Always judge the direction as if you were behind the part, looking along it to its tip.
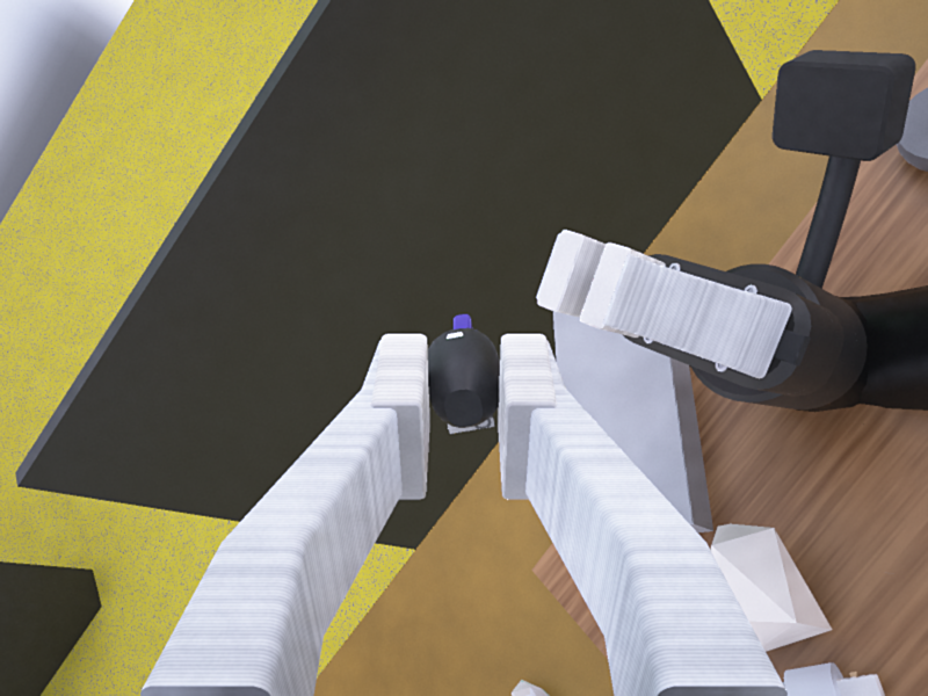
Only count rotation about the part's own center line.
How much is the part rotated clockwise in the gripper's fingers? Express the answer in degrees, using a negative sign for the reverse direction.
-11
